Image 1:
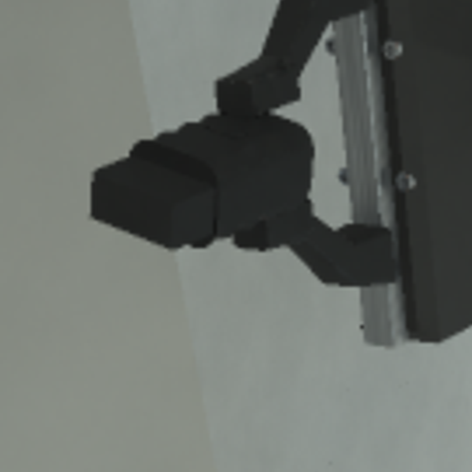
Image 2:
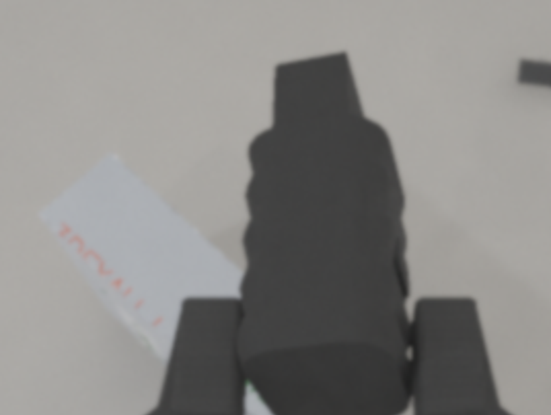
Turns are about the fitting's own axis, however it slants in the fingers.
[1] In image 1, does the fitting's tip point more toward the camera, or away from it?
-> Toward
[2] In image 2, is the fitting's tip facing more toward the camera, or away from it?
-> Away
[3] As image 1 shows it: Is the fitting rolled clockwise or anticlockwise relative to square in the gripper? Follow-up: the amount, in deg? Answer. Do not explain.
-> 13° clockwise
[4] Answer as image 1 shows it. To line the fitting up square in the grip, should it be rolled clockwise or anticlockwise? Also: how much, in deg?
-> 13° anticlockwise
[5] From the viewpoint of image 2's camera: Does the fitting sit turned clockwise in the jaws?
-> No
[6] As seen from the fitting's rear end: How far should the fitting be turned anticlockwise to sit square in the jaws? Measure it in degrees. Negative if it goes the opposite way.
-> -13
